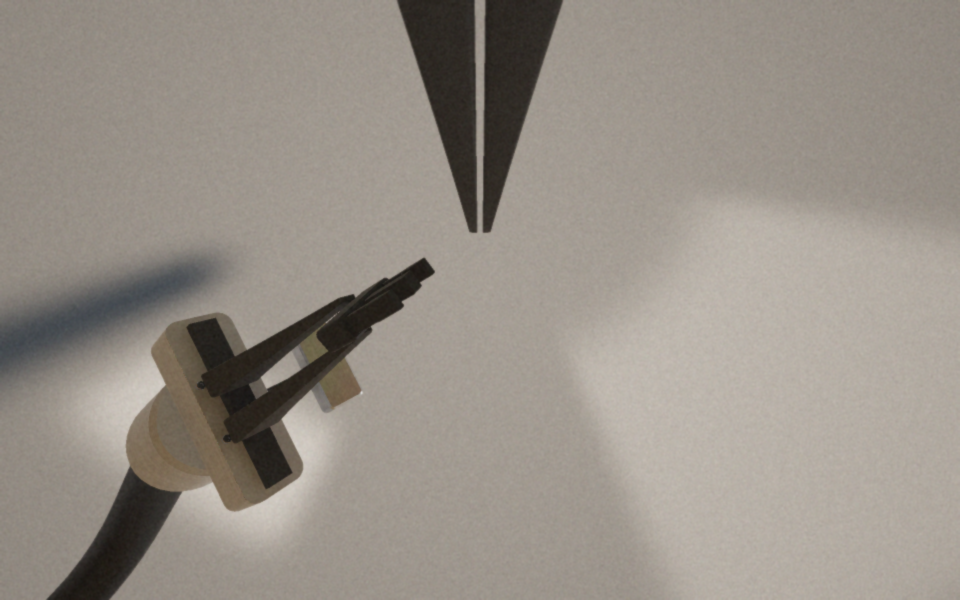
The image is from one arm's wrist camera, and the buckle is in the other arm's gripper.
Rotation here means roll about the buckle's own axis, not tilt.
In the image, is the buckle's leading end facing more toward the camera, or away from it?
Toward
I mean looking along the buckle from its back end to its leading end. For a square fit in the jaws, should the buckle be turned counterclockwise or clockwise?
Counterclockwise
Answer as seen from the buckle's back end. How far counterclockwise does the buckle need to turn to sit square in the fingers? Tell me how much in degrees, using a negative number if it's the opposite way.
20
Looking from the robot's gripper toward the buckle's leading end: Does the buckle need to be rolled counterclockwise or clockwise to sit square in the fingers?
Counterclockwise
